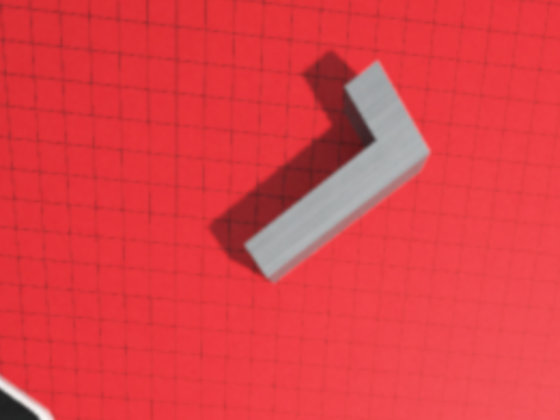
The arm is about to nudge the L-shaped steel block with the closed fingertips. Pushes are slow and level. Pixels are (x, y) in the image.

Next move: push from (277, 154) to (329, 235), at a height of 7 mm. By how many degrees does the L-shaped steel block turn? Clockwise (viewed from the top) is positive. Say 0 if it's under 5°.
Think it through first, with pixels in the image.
In the image, it goes mostly down.
The center of mass is at (344, 187).
The push's line passes left of the center of mass.
Pushing down, left of the center of mass, turns it counterclockwise.
Answer: -33
